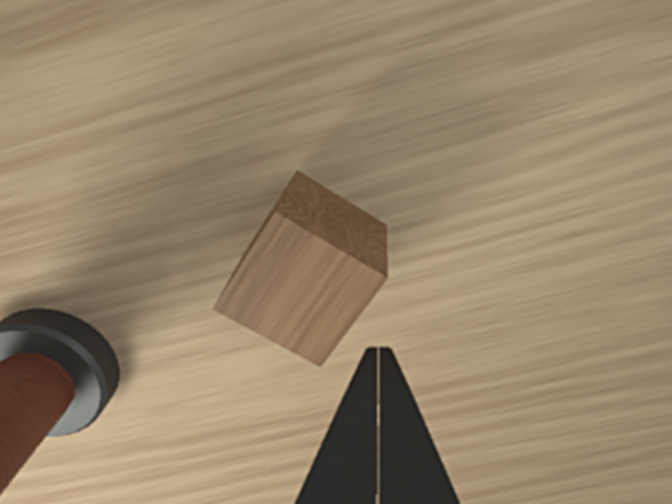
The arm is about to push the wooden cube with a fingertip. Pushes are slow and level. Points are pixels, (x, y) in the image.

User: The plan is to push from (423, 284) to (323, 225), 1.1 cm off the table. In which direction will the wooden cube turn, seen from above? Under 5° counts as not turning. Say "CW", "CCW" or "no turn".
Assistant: CCW
